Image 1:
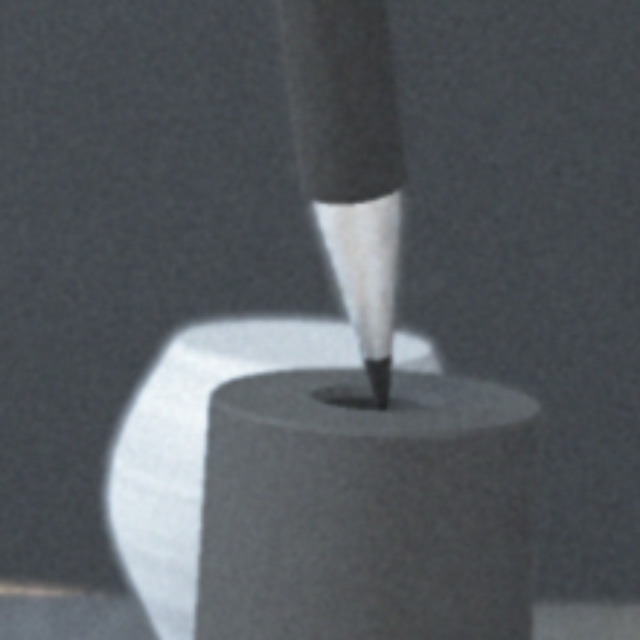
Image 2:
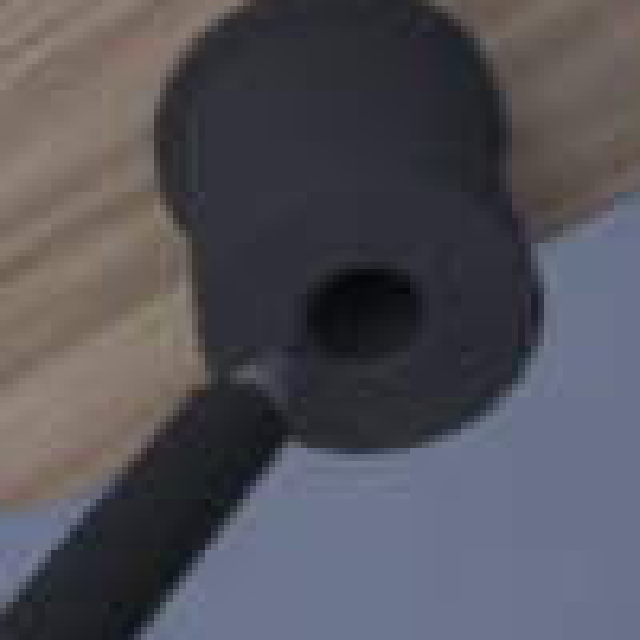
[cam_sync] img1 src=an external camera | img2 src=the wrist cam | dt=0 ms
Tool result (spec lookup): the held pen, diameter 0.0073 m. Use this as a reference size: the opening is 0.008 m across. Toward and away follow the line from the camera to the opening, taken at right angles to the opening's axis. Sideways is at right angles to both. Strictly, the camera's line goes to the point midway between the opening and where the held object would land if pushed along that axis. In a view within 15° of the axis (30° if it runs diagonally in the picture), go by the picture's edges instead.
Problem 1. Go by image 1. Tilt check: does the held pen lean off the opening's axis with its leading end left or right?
Right

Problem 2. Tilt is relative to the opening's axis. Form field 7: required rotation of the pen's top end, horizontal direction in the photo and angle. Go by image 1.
Right, 10°

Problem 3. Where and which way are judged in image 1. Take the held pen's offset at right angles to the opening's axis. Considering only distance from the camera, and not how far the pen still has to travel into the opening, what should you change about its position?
Move it farther from the camera

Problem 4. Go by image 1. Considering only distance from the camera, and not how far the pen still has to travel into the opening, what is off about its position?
It is too close to the camera

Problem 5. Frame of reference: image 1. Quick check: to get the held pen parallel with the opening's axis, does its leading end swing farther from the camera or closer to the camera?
Closer
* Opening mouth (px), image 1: (377, 397)
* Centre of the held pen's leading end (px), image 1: (383, 408)
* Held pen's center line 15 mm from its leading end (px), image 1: (358, 205)
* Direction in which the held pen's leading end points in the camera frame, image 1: [0.10, 0.95, 0.28]
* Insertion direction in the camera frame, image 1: [-0.06, 1.00, 0.00]
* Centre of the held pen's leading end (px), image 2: (297, 346)
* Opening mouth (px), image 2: (366, 320)
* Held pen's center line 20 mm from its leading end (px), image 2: (218, 442)
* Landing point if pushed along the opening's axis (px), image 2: (297, 344)
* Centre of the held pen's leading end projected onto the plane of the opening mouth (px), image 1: (383, 412)

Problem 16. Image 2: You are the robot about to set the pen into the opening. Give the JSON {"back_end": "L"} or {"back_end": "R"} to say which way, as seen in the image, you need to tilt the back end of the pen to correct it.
{"back_end": "R"}

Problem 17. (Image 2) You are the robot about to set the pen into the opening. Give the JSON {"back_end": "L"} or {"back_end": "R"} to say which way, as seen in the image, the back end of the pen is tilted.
{"back_end": "L"}
